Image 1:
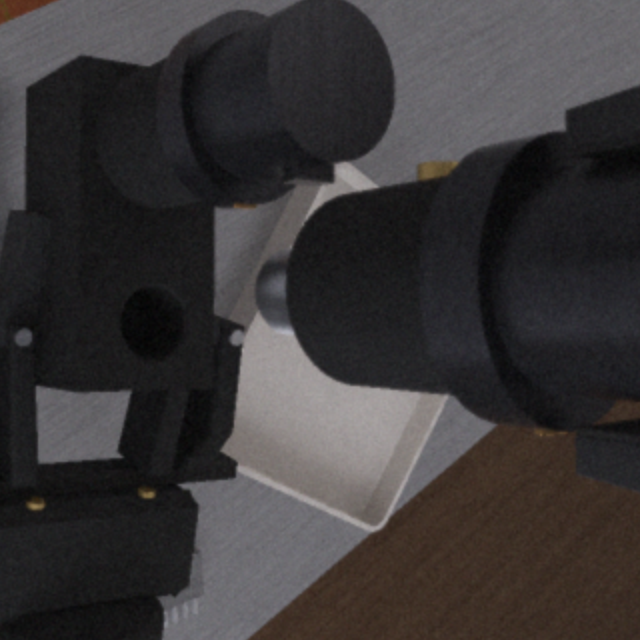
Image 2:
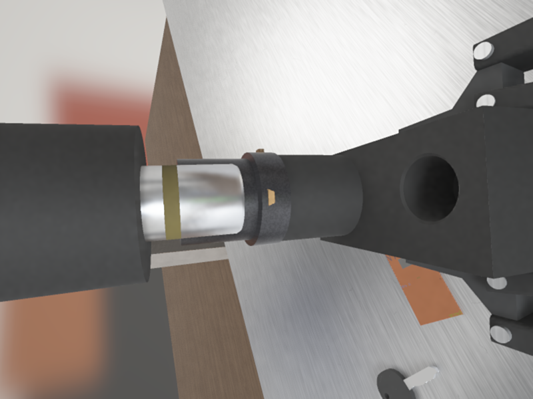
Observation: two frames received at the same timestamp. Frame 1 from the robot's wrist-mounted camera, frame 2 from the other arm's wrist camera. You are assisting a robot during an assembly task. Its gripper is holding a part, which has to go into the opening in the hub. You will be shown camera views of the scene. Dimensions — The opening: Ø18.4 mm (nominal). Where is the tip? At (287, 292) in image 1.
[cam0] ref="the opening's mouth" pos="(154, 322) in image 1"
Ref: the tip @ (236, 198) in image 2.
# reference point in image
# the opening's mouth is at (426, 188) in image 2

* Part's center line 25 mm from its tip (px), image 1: (379, 288)
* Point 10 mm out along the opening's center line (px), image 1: (175, 323)
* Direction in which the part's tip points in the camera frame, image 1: [-0.48, 0.02, 0.88]
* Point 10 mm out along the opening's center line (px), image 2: (396, 190)
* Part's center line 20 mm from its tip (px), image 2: (148, 203)
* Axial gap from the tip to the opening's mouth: 52.1 mm
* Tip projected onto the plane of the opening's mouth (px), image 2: (408, 191)
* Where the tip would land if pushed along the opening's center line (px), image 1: (153, 297)
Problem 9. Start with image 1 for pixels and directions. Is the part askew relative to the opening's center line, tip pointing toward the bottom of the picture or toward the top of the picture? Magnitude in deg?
0°
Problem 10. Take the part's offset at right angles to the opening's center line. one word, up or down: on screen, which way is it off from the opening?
up
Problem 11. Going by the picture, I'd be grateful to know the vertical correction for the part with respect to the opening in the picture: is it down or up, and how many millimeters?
Down, 6.3 mm
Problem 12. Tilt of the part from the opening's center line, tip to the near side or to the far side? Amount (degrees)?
1° to the far side
